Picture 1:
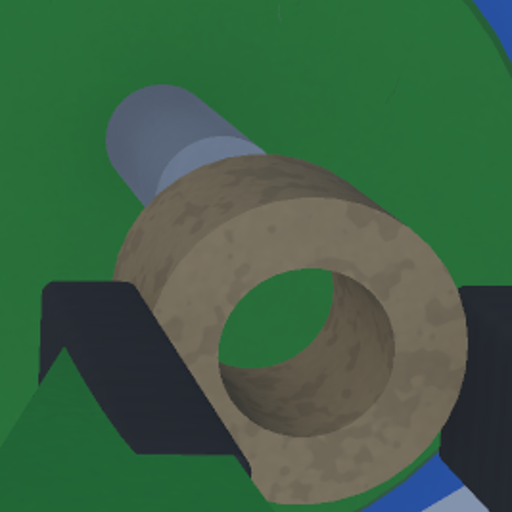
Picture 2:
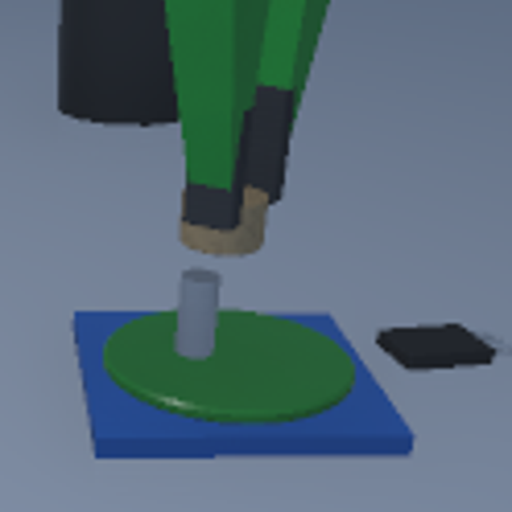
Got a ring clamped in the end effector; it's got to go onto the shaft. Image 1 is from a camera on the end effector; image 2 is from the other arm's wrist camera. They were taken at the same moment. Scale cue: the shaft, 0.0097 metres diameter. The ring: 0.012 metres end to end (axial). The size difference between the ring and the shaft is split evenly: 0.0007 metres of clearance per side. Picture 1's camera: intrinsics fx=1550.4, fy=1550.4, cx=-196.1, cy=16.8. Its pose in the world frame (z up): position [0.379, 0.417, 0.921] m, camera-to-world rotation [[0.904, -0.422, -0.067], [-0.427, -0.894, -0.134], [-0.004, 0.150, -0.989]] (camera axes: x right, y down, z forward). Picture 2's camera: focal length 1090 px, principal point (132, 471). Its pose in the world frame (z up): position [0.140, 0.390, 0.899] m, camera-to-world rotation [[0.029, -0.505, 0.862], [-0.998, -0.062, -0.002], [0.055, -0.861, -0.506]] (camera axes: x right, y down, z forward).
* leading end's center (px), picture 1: (254, 293)
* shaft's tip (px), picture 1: (220, 198)
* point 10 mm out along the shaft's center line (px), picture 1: (257, 237)
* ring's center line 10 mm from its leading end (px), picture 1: (298, 344)
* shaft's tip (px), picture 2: (200, 275)
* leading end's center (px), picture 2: (220, 242)
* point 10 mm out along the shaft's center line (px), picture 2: (204, 236)
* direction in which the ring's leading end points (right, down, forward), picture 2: [-0.05, 0.86, 0.51]
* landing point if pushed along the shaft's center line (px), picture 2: (217, 279)
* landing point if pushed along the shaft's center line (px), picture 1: (219, 253)

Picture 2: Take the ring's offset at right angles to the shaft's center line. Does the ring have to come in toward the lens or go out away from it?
out

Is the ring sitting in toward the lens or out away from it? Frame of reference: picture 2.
in

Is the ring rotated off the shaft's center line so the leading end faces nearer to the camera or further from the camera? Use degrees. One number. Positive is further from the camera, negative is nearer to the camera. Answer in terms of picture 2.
0

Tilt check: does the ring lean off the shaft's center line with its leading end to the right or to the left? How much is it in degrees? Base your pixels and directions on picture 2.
0°

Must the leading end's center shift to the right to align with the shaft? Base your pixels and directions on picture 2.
no
